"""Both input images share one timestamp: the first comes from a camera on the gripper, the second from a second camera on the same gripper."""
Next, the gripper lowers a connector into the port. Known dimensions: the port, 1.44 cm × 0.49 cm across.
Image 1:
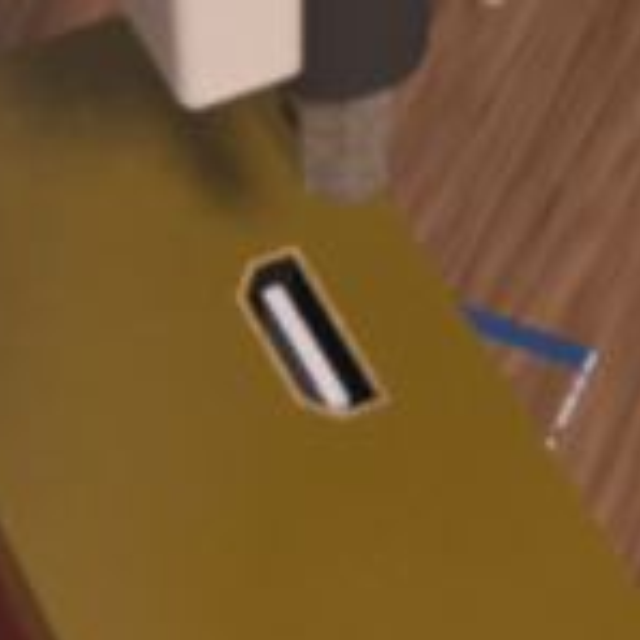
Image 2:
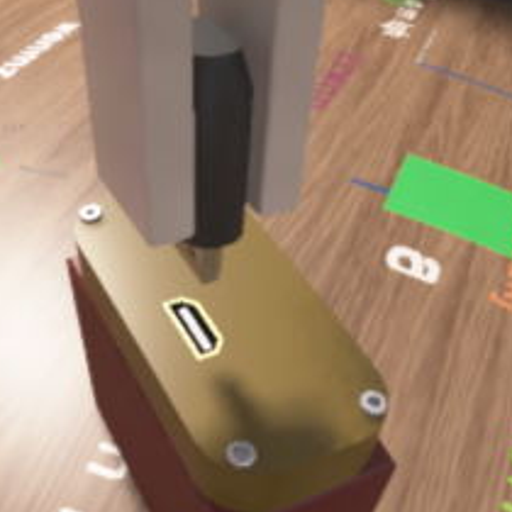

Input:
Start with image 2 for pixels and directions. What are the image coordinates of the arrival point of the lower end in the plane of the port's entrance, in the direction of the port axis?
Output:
(196, 325)
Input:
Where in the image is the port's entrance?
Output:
(195, 325)
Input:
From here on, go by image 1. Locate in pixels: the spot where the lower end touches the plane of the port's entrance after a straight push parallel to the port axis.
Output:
(302, 336)
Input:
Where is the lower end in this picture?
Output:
(301, 126)
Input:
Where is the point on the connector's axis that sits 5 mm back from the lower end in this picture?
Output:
(301, 53)
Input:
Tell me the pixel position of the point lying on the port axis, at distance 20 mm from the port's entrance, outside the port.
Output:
(304, 88)
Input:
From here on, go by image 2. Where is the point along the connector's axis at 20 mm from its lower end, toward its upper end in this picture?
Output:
(196, 157)
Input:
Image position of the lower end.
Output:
(196, 256)
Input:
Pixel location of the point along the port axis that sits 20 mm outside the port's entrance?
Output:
(195, 244)
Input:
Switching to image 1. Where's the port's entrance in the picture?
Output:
(304, 336)
